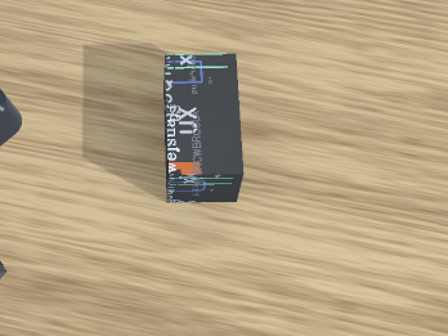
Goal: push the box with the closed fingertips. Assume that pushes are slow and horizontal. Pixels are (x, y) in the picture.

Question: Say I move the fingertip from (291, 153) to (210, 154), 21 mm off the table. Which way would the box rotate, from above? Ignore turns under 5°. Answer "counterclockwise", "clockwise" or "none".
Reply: clockwise
